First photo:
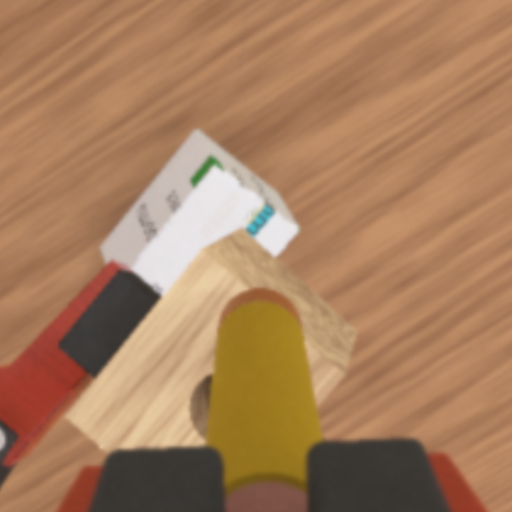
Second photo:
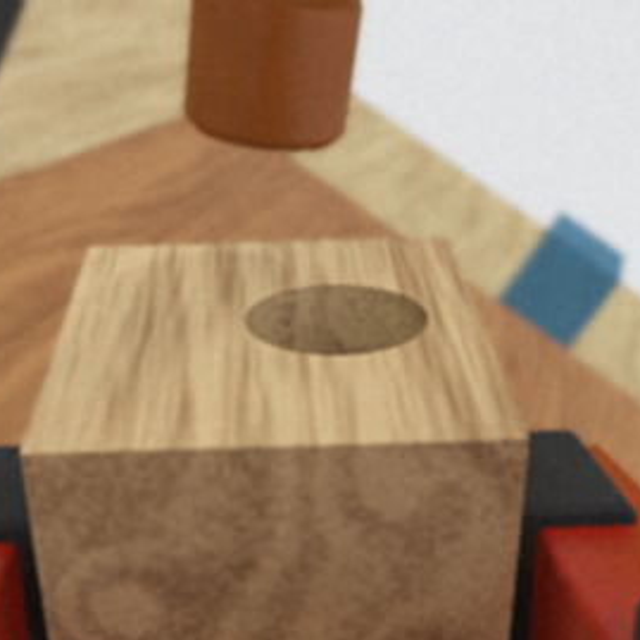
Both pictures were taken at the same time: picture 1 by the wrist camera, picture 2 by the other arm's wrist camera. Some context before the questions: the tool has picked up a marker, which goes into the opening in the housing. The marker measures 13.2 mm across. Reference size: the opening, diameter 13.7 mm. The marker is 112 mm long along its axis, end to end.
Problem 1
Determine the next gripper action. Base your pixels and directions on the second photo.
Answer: Tilt the marker's back end 8° to the left, pivoting on its leading end. Shift the marker 5.4 mm to the right and 15.3 mm toward the viewer. Then push it straight in.
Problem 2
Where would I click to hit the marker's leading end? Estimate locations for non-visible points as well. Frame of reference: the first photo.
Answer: (259,329)
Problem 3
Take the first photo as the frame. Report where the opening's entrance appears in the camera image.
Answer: (229,409)
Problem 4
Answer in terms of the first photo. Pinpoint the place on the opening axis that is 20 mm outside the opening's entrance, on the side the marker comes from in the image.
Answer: (211,437)
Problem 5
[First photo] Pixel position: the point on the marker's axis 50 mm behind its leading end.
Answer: (263,421)
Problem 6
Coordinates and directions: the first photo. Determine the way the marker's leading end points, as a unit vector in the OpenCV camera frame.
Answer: [-0.01, -0.39, 0.92]
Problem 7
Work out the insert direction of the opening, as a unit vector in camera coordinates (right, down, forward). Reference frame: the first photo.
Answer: [0.11, -0.32, 0.94]
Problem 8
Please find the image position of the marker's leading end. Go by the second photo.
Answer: (263,133)
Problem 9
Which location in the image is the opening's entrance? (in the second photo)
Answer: (336,317)
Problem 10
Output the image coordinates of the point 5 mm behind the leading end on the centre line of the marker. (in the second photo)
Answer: (270,67)
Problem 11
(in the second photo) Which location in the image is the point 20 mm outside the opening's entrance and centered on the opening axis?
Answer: (337,26)
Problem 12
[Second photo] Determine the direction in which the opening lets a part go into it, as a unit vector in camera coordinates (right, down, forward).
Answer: [0.03, 0.83, 0.56]
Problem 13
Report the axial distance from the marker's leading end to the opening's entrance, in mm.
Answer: 9.5 mm
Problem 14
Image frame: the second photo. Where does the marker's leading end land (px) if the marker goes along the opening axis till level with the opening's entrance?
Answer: (266,249)
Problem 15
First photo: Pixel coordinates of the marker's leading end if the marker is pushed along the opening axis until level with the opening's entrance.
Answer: (266,320)
